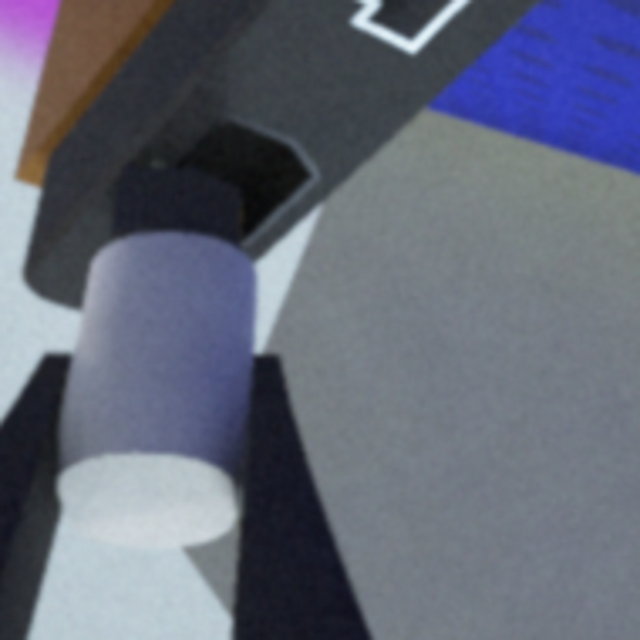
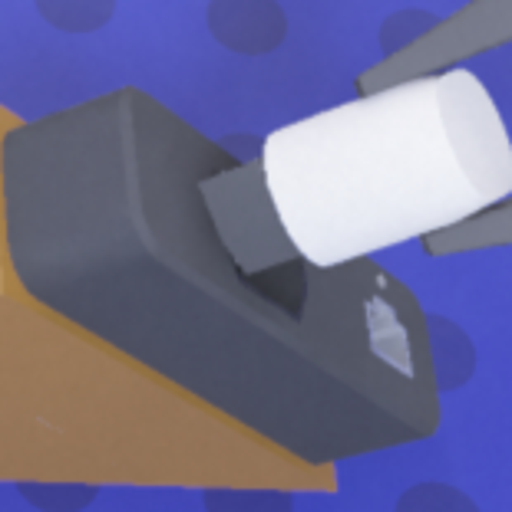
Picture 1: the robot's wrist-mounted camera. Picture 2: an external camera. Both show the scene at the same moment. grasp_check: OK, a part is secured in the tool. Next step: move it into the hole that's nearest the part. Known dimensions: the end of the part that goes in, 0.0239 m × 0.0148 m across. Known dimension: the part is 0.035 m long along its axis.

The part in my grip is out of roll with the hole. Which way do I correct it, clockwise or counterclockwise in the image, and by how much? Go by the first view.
Clockwise, by 31.9°.
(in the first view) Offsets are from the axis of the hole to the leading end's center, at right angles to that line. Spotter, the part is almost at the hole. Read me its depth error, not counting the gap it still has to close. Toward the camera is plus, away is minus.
-5.3 mm
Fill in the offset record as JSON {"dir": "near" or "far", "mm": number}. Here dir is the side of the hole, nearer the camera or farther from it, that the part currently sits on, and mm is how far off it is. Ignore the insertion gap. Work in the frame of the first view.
{"dir": "far", "mm": 5.3}
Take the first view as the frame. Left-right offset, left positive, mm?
5.4 mm
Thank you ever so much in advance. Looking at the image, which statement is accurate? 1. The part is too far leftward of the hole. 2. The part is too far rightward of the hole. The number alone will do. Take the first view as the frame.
1
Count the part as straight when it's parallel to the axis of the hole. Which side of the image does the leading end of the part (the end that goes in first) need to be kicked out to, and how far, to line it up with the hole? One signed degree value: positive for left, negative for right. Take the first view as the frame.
1.8°
